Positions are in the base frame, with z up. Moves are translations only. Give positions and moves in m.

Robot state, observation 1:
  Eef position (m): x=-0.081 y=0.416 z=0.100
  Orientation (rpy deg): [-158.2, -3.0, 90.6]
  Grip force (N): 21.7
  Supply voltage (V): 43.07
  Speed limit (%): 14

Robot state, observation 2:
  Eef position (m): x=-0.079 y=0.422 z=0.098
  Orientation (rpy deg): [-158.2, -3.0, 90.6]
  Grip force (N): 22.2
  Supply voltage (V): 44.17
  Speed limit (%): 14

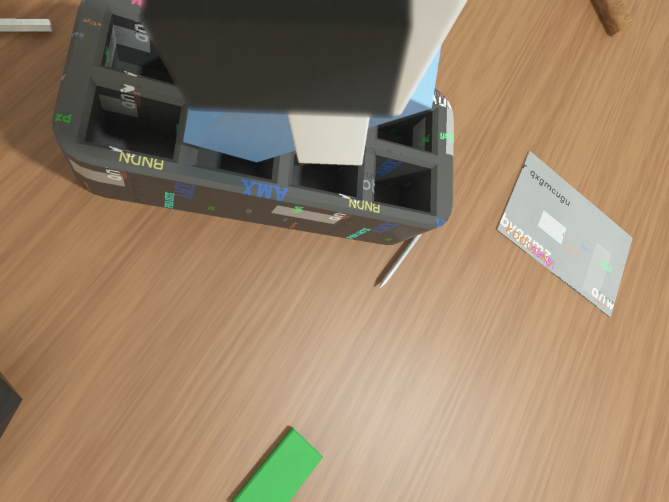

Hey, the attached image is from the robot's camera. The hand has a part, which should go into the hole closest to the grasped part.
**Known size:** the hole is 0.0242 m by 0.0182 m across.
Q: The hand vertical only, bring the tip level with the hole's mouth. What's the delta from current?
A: x=0.000 y=0.000 z=-0.005
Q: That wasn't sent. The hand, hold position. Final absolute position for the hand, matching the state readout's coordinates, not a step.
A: x=-0.079 y=0.422 z=0.098
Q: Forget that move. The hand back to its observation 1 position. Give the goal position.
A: x=-0.081 y=0.416 z=0.100
